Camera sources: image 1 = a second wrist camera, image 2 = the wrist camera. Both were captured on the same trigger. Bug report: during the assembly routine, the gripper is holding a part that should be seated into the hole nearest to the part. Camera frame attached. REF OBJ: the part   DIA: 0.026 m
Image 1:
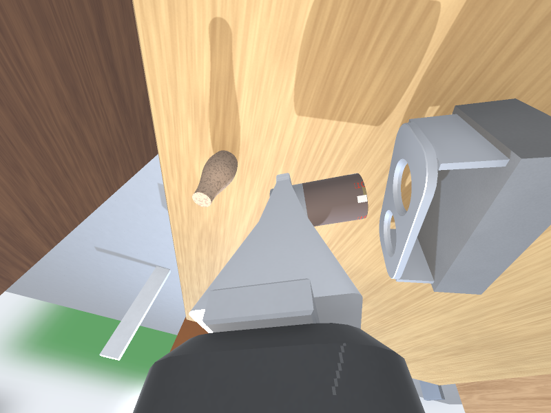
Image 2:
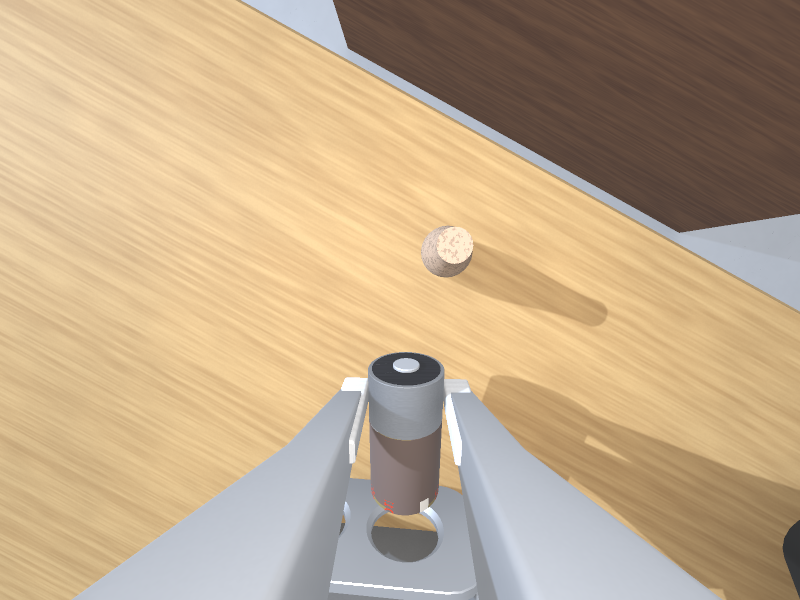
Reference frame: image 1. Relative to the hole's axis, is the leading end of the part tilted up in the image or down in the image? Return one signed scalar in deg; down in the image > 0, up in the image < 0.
-8

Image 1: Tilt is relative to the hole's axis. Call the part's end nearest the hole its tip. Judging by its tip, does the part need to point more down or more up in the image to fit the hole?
down

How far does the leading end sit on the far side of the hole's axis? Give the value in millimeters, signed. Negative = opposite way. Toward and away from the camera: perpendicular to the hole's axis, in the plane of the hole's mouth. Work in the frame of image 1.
-3

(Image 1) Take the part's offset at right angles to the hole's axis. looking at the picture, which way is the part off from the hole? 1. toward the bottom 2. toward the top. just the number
1

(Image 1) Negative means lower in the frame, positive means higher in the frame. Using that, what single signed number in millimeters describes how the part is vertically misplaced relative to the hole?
-4 mm

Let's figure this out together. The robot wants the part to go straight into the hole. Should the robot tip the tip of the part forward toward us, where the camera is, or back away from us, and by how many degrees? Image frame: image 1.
Forward toward us, 6 degrees.

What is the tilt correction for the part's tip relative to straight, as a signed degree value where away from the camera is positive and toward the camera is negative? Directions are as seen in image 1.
-6°
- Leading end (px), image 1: (361, 195)
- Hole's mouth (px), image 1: (401, 187)
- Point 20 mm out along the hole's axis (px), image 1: (362, 189)
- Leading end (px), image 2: (404, 485)
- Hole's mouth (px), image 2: (405, 526)
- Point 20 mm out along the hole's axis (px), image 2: (408, 480)
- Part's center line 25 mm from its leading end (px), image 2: (405, 429)
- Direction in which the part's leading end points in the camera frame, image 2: [-0.01, 0.96, 0.27]
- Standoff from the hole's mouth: 21 mm
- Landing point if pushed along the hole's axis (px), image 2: (401, 535)
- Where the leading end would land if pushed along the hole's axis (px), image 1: (402, 194)

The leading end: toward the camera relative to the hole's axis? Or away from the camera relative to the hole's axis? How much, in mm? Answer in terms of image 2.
4 mm toward

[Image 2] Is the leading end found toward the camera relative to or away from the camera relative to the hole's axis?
Toward
